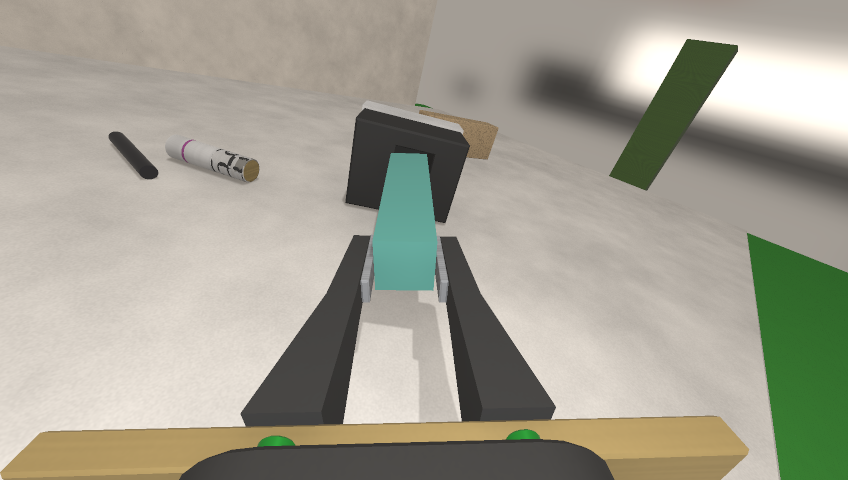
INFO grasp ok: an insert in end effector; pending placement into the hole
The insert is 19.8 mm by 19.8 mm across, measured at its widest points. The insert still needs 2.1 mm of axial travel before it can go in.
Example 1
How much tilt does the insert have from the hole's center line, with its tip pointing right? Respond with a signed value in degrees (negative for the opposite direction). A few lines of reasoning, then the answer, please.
Tip at (408, 170)
50 mm back along its center line: (407, 211)
If it were straight, that would be at (408, 207)
The difference has a component of 1.3 px left
At about 2.33 px/mm, that's 1.3 / 2.33 = 0.6 mm
Its rear end leans asin(0.6 / 50) = 1° that way, so its tip points right
So: +1

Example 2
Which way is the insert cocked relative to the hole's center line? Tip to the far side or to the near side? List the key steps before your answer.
Tip at (408, 170)
50 mm back along its center line: (407, 211)
If it were straight, that would be at (408, 207)
The difference has a component of 3.8 px to the far side
At about 2.12 px/mm, that's 3.8 / 2.12 = 1.8 mm
Its rear end leans asin(1.8 / 50) = 2° that way, so its tip points to the near side
So: near side

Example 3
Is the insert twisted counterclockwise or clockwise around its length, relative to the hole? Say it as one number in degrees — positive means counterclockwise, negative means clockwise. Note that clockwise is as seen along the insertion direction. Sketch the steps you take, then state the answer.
Across its tip, its midline runs from (391, 170) to (426, 171)
Matched to the hole, that would run from (391, 166) to (425, 174)
So it's rolled about 11° counterclockwise
So: +11

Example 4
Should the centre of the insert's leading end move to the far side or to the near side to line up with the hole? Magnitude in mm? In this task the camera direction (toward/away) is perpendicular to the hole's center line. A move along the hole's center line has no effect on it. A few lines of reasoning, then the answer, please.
Tip at (408, 170), hole at (411, 168)
Gap along the axis ≈ 2.1 mm
Pushed straight in, it lands at (408, 169)
Its miss has a component of 0.6 px to the far side
Scale that way ≈ 1.7 px/mm
Offset = 0.6 / 1.7 = 0.4 mm
So: near side, 0.4 mm
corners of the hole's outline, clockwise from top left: (396, 145), (434, 154), (424, 190), (389, 182)
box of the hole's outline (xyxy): [389, 145, 434, 190]
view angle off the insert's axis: 20°
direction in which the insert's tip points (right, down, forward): [-0.03, -0.54, 0.84]
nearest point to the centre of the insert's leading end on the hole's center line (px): (411, 170)
